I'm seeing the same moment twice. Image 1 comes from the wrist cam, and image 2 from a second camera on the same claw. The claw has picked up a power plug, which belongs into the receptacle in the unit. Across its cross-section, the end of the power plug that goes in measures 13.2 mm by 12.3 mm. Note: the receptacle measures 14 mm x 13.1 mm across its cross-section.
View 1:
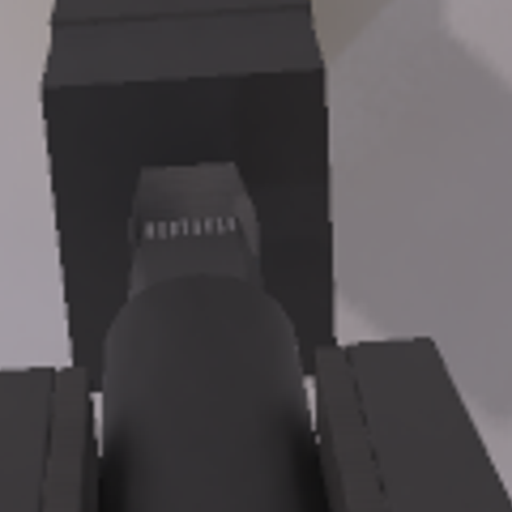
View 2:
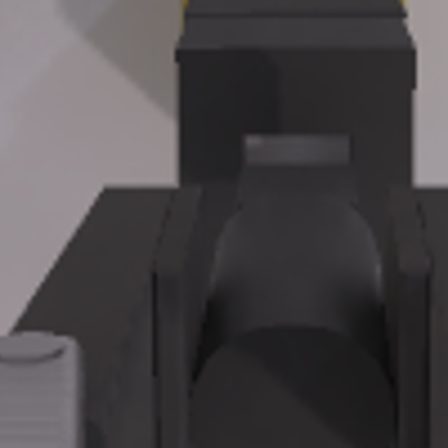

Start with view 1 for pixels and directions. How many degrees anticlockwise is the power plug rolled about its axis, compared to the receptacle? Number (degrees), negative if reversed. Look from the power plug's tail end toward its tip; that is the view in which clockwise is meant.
0
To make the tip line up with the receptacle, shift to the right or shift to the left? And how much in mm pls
0.1 mm left
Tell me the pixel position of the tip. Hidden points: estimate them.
(195, 284)
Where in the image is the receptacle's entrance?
(193, 231)
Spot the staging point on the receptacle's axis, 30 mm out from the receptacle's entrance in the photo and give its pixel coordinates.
(197, 360)
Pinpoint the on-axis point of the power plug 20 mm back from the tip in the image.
(202, 378)
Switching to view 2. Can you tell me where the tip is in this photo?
(298, 222)
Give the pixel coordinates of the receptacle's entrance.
(297, 193)
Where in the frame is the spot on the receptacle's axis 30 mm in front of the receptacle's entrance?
(300, 269)
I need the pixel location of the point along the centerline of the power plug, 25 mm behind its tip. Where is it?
(296, 291)
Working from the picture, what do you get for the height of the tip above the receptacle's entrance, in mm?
13.1
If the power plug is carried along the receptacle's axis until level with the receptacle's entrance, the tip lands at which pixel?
(297, 192)
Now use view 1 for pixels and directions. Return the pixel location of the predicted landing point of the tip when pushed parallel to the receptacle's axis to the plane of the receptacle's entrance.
(193, 233)
